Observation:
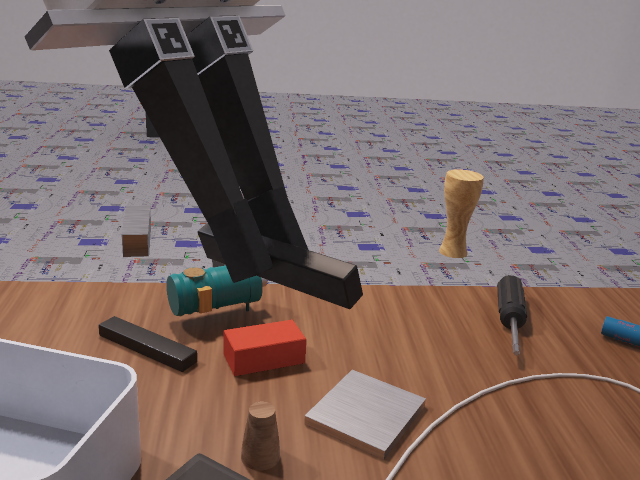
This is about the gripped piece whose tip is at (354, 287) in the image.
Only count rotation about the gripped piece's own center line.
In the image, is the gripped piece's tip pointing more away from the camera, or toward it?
Toward
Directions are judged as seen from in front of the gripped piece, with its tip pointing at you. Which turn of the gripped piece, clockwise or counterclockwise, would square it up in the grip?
Clockwise
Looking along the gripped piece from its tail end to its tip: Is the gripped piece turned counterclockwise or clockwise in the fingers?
Clockwise
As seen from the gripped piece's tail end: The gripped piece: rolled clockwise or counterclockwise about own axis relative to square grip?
Clockwise
